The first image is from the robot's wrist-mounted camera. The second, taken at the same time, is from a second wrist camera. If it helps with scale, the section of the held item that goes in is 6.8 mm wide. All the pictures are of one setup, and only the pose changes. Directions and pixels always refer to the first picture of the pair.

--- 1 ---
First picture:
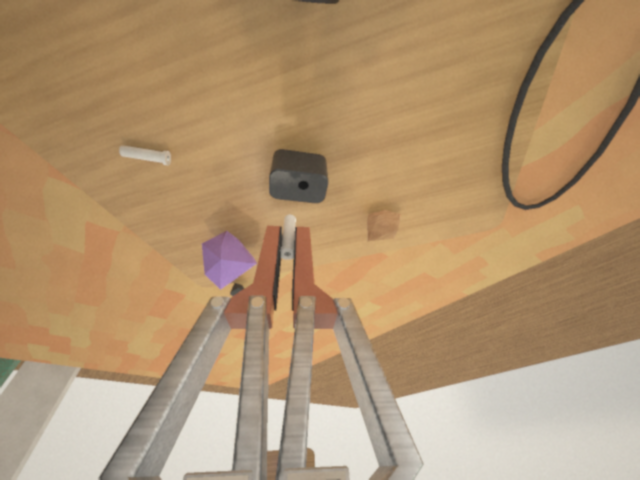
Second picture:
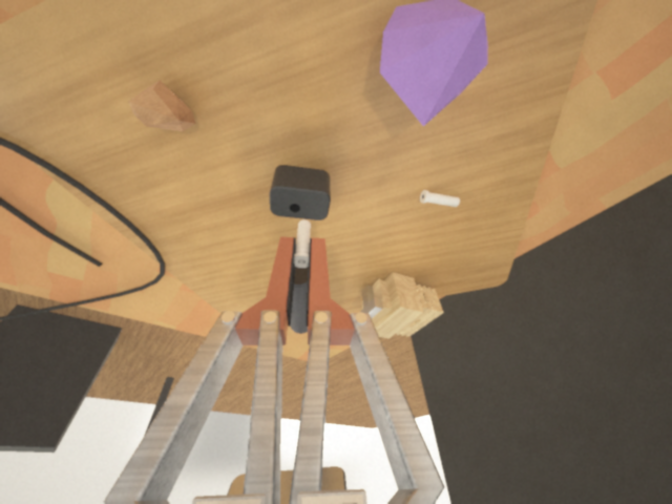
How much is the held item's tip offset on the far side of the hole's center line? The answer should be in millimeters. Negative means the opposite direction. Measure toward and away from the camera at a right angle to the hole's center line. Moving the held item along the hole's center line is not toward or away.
8

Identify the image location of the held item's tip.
(290, 218)

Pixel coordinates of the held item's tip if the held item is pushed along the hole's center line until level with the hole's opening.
(291, 194)

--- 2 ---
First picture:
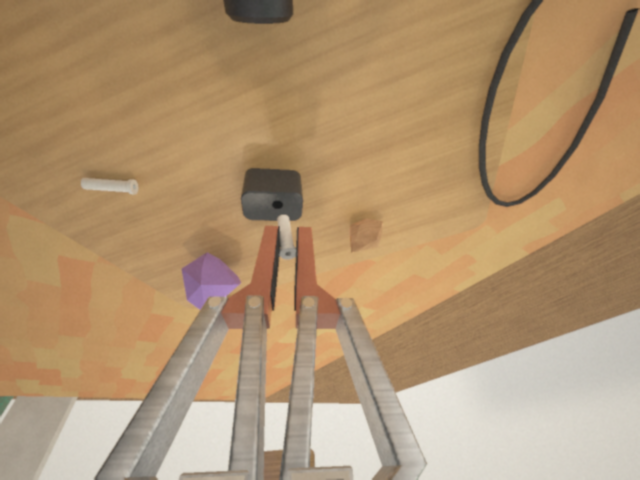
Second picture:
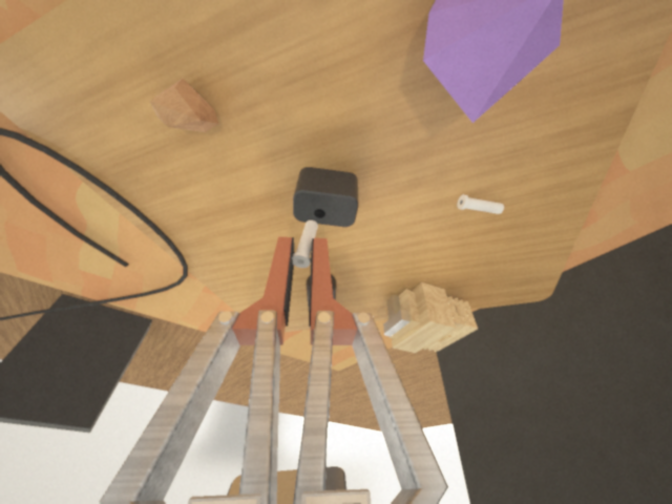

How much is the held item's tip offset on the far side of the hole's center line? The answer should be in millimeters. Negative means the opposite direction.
1

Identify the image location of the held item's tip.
(283, 219)

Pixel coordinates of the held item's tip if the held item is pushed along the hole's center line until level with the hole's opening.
(283, 206)

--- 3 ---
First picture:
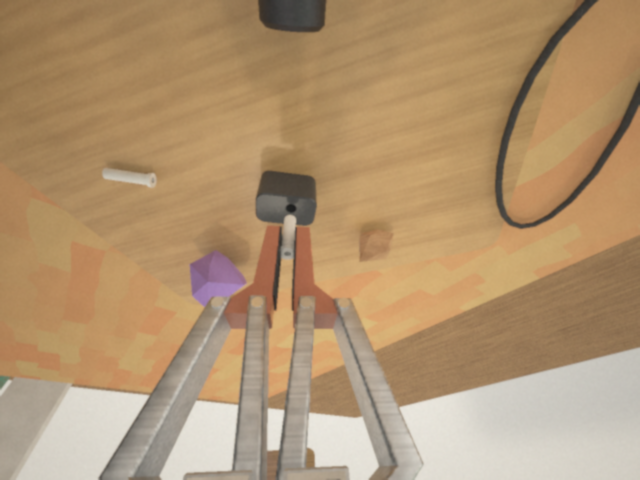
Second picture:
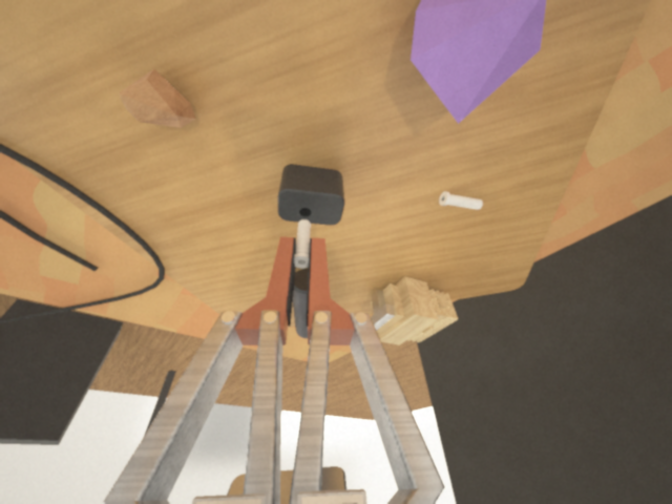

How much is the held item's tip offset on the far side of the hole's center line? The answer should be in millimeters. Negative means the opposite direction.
0

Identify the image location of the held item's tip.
(290, 219)

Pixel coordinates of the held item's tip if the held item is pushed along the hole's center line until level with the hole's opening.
(290, 208)

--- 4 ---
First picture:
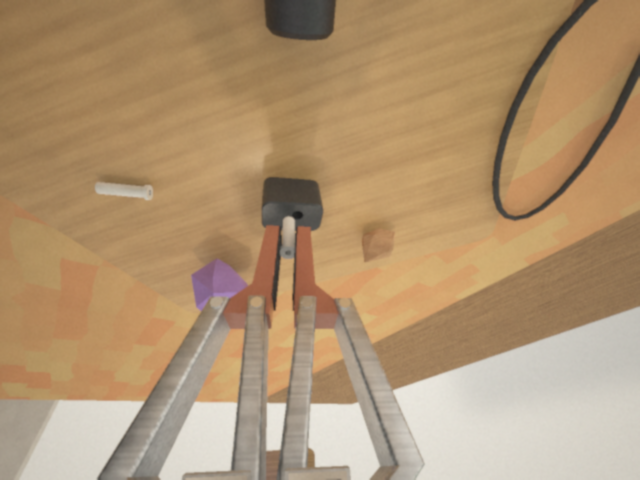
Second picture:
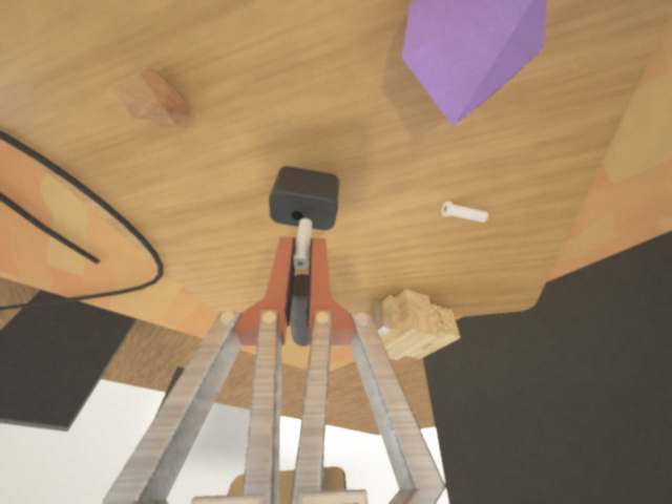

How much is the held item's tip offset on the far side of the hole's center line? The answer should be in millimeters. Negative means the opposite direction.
0

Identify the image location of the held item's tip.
(288, 221)

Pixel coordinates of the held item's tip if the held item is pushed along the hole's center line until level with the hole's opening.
(288, 215)
